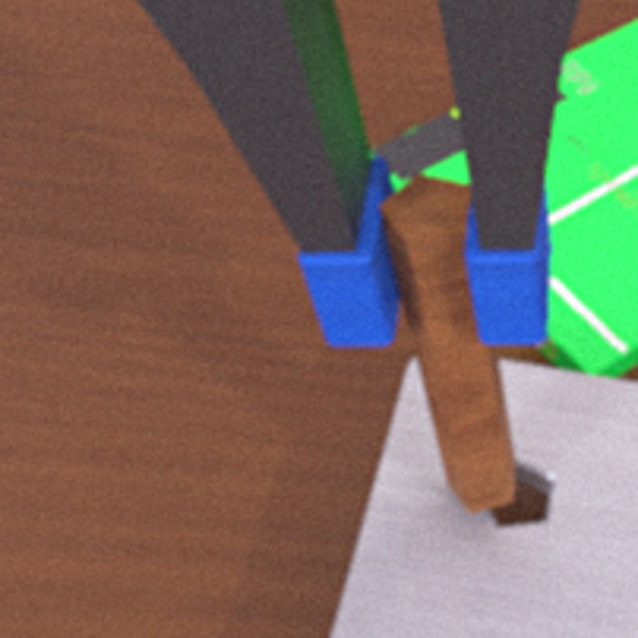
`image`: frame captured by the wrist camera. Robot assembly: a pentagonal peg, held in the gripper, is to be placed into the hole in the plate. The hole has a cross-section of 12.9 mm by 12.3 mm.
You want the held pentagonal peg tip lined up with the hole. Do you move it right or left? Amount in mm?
right, 5.7 mm
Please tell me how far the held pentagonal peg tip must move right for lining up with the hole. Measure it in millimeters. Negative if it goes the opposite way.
5.7
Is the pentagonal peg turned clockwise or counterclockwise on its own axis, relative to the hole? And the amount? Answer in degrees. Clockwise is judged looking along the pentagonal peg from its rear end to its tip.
counterclockwise, 7°
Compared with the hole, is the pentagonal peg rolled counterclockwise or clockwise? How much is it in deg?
counterclockwise, 7°
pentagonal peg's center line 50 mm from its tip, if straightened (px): (500, 296)
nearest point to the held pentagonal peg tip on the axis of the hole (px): (518, 487)
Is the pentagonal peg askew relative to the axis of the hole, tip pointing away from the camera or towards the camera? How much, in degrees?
away, 1°
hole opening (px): (517, 493)
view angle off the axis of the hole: 30°
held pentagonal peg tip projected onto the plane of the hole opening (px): (483, 488)
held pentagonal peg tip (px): (484, 482)
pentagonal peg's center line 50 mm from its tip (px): (447, 297)
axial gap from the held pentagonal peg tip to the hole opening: 2.1 mm
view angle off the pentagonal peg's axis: 31°
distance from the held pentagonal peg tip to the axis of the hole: 5.7 mm
